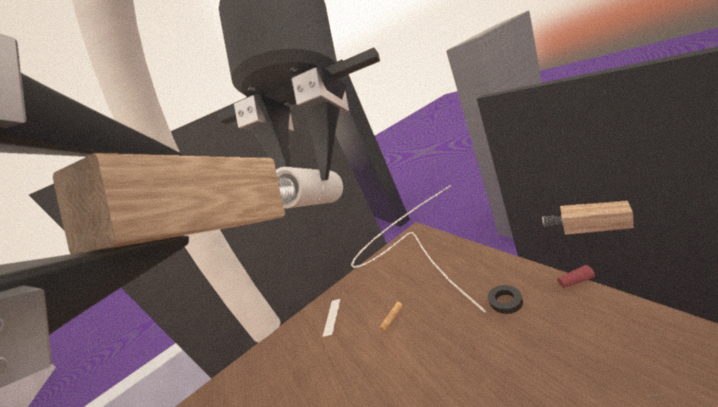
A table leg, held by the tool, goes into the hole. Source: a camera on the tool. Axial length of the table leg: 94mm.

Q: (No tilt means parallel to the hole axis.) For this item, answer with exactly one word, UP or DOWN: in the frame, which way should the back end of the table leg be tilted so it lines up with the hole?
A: UP
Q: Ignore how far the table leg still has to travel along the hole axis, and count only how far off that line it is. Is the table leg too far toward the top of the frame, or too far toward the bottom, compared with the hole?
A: Too far toward the bottom
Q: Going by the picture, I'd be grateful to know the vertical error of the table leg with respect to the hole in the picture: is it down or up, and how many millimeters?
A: Down, 1.7 mm
